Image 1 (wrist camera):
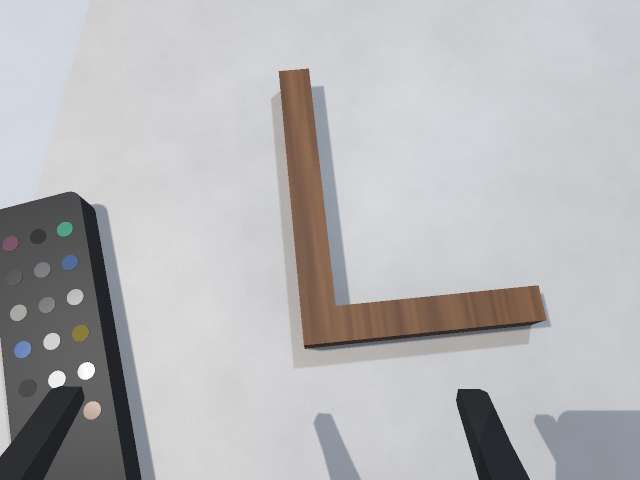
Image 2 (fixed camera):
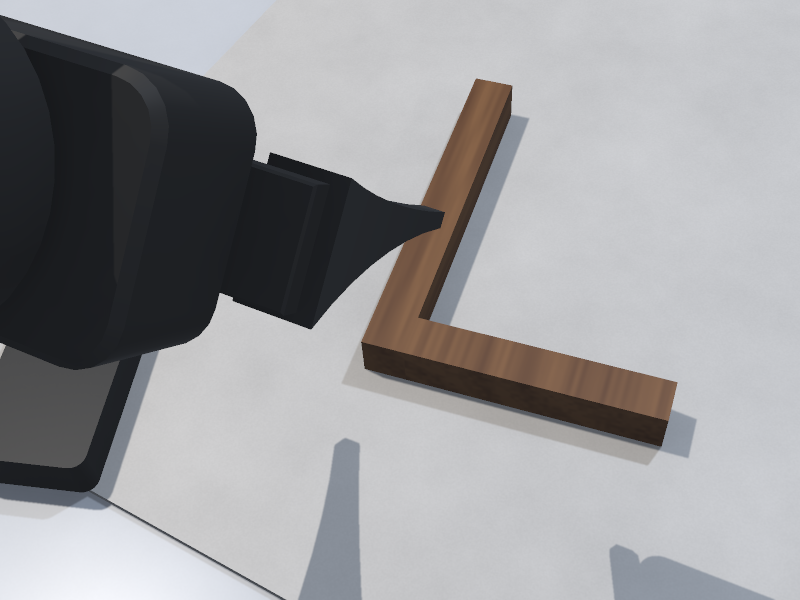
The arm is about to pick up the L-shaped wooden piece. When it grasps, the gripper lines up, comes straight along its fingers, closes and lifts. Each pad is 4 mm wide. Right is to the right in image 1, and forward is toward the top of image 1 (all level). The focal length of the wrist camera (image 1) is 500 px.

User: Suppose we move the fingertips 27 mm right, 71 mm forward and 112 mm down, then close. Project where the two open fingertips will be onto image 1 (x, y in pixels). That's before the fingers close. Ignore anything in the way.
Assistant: (270, 234) and (439, 235)

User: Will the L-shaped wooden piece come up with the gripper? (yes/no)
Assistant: yes
